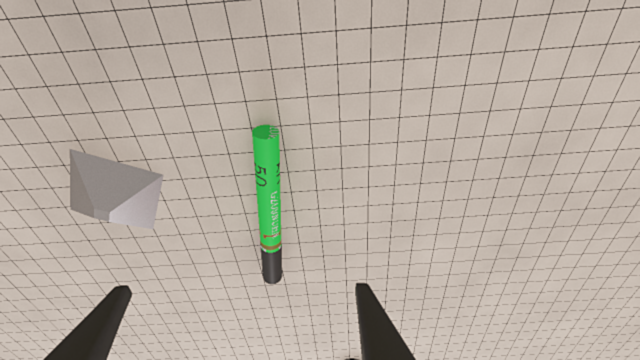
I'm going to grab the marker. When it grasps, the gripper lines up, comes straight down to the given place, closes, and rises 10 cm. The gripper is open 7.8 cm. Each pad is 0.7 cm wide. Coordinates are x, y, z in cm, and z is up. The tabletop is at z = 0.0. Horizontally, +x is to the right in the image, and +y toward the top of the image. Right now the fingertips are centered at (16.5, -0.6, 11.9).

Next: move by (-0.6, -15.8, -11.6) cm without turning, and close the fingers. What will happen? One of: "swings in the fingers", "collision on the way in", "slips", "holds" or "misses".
misses

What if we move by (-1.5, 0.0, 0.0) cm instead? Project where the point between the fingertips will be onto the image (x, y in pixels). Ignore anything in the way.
(199, 289)

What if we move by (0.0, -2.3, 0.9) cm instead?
(248, 346)

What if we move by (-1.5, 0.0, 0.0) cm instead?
(201, 289)
